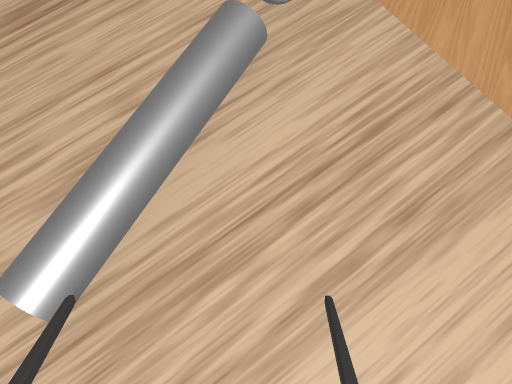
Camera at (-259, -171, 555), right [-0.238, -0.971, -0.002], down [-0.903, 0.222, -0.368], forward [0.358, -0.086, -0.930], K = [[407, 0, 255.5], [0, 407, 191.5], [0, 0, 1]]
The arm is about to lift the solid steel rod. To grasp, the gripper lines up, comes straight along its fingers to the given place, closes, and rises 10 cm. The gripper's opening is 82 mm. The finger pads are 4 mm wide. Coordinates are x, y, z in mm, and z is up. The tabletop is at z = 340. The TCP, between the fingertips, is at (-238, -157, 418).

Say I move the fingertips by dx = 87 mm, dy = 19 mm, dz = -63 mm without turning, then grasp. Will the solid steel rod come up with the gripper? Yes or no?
No
